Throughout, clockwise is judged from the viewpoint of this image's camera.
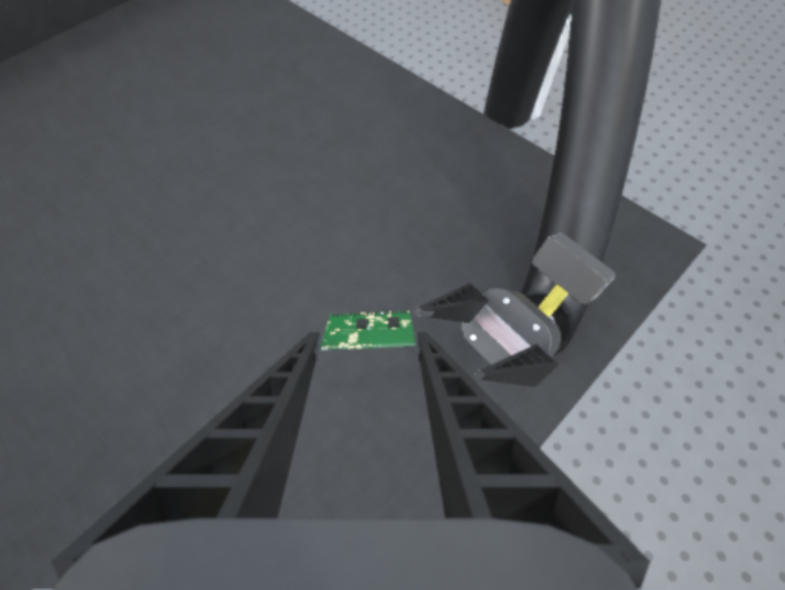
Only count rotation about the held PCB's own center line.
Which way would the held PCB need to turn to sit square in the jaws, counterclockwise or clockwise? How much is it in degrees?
Clockwise, 3°
